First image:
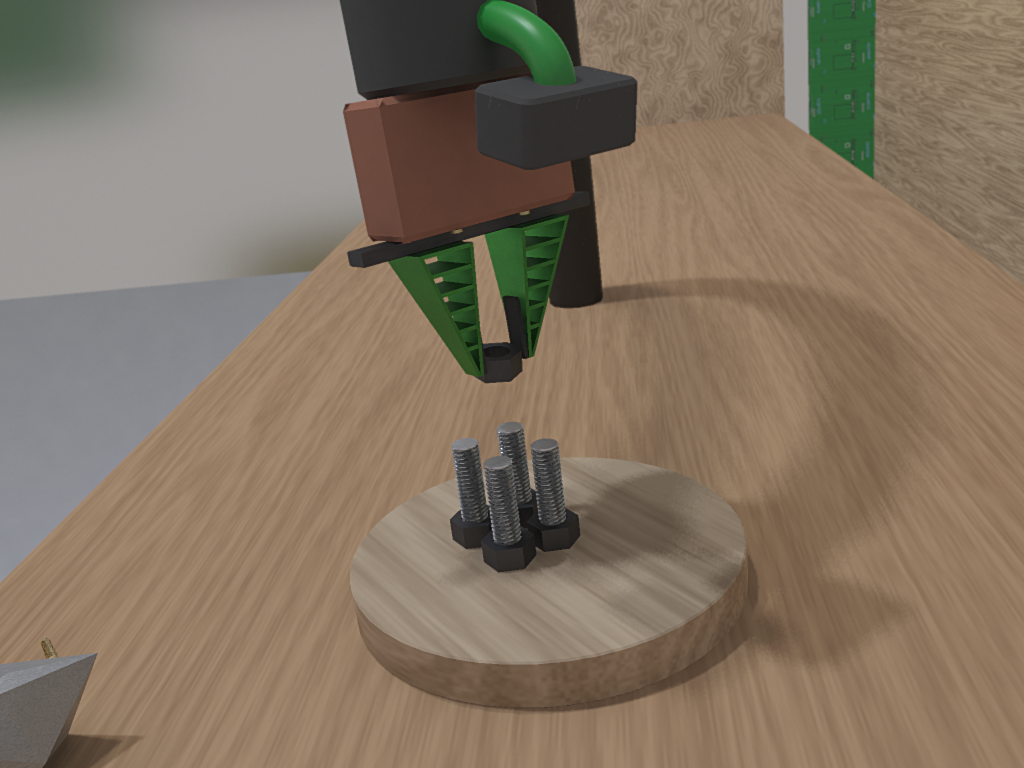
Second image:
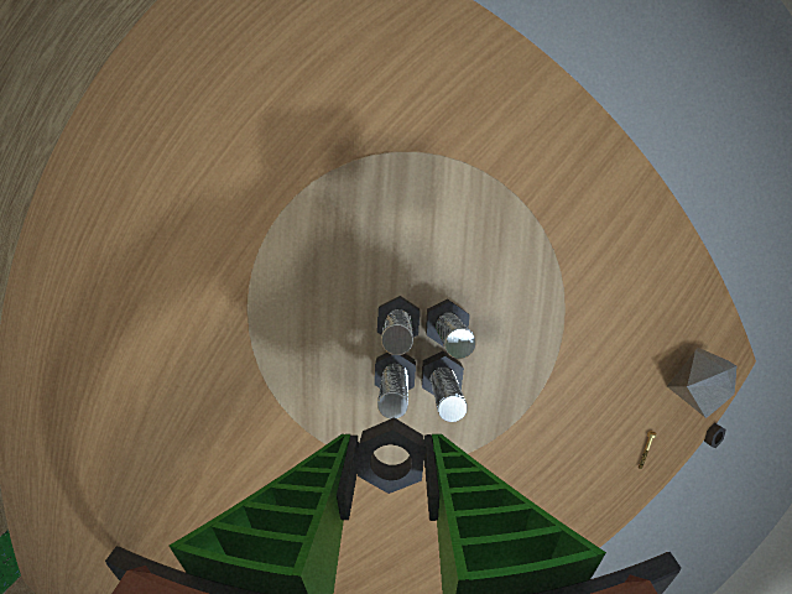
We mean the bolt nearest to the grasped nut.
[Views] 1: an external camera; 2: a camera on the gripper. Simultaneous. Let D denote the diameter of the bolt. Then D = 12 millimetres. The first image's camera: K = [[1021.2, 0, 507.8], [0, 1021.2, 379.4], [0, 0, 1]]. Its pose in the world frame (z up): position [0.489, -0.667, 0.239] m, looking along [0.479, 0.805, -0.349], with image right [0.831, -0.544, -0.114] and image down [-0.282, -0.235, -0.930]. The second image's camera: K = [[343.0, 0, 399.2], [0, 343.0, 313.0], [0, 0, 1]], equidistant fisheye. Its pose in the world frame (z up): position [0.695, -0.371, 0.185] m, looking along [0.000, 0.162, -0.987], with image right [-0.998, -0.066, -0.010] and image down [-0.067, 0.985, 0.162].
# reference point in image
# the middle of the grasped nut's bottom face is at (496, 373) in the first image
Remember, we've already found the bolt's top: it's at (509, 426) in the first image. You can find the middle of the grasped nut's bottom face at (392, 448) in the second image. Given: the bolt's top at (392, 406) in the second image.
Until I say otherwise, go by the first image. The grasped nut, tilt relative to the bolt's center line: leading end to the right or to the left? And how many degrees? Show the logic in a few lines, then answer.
Leading end at (496, 373)
10 mm back along its center line: (495, 352)
If it were straight, that would be at (494, 351)
The difference has a component of 1.4 px to the right
At about 2.36 px/mm, that's 1.4 / 2.36 = 0.6 mm
Its rear end leans asin(0.6 / 10) = 3° that way, so its leading end points to the left
So: 3 deg left
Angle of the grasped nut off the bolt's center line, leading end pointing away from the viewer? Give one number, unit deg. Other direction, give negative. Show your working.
If it were straight, the grasped nut would be seen about 70° from end-on
It's seen about 65° from end-on
Its rear end leans 70 - 65 = 5° toward the viewer, so its leading end points away from the viewer
So: 5
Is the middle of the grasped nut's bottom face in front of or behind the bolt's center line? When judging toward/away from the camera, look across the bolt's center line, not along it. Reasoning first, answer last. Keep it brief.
The first image: leading end at (496, 373), bolt at (509, 426)
The second image: leading end at (392, 448), bolt at (392, 406)
Let g be the gap along the axis, d the offset away from the first image's camera, and s the offset to the right in the first image
s ≈ -2.7 mm
In the first image it looks 23.3 mm out along the axis: 0.92 g + 0.39 d = 23.3
In the second image it looks 13.8 mm out along the axis: 0.42 g + 0.79 d - 0.45 s = 13.8
Solving: g = 24.0 mm, d = 3.2 mm
So: behind
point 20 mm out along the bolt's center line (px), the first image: (504, 383)
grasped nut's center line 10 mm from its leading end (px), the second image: (390, 463)
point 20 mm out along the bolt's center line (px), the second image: (390, 431)
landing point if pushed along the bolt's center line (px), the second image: (393, 415)
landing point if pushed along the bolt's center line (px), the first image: (503, 424)
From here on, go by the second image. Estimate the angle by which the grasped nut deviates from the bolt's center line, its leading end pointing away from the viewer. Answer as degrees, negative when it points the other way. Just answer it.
6
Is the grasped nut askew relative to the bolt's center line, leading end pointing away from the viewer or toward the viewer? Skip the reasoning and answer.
away
